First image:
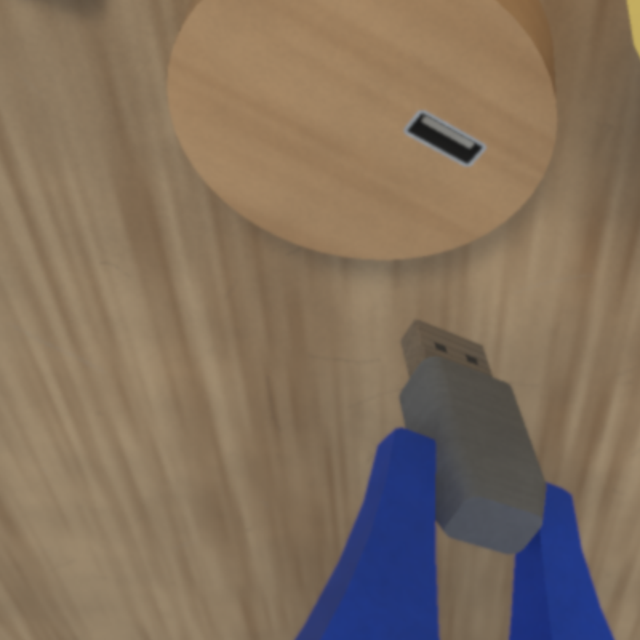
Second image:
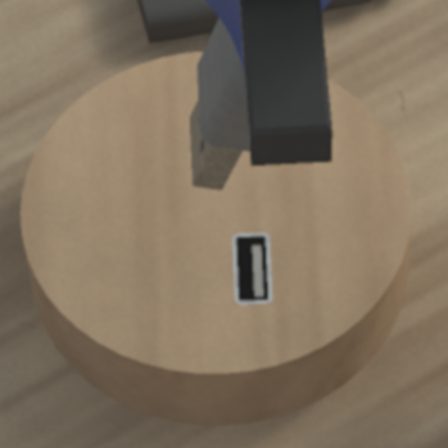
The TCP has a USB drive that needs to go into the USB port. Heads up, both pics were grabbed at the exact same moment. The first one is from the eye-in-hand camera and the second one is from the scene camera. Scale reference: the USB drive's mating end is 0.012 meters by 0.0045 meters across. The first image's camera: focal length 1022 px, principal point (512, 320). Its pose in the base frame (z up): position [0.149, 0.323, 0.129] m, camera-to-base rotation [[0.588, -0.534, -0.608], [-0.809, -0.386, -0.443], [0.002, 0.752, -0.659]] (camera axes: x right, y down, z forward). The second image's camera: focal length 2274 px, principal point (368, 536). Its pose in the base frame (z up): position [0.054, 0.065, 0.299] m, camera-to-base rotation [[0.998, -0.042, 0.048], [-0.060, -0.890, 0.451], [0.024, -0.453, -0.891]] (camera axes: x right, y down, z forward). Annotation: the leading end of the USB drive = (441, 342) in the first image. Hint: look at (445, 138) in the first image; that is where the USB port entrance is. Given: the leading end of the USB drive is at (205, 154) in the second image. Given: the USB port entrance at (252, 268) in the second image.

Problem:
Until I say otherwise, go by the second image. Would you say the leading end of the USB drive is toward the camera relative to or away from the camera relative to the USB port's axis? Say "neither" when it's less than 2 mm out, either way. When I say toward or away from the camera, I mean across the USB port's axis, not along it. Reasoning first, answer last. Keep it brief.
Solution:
The second image: tip at (205, 154), USB port at (252, 268)
The first image: tip at (441, 342), USB port at (445, 138)
Let g be the gap along the axis, d the offset away from the second image's camera, and s the offset to the right in the second image
s ≈ -6.2 mm
In the second image it looks 16.5 mm out along the axis: 0.55 g + 0.83 d + 0.01 s = 16.5
In the first image it looks 29.8 mm out along the axis: 0.63 g - 0.39 d - 0.68 s = 29.8
Solving: g = 37.6 mm, d = -4.9 mm
Answer: toward
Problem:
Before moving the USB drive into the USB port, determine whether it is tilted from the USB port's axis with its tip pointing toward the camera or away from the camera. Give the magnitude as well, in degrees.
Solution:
away, 2°
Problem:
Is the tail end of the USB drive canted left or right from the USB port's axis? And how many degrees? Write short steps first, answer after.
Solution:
Tip at (205, 154)
10 mm back along its center line: (225, 114)
If it were straight, that would be at (202, 111)
The difference has a component of 22.7 px right
At about 7.16 px/mm, that's 22.7 / 7.16 = 3.2 mm
Its tail end leans asin(3.2 / 10) = 19° that way, so its tip points left
Answer: right, 19°
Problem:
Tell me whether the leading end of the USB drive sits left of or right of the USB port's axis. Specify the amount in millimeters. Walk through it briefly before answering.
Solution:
Tip at (205, 154), USB port at (252, 268)
Gap along the axis ≈ 37.6 mm
Pushed straight in, it lands at (214, 297)
Its miss has a component of 38.8 px left
Scale that way ≈ 6.3 px/mm
Offset = 38.8 / 6.3 = 6.2 mm
Answer: left, 6.2 mm
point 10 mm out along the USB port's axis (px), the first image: (442, 178)
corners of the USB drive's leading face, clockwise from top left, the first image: (414, 317), (483, 344), (467, 366), (399, 340)
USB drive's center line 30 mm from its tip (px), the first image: (481, 480)
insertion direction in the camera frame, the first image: [0.00, -0.75, 0.66]
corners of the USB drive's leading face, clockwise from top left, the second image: (188, 117), (218, 121), (222, 191), (192, 187)
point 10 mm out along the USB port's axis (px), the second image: (250, 232)
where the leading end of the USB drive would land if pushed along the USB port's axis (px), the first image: (451, 175)
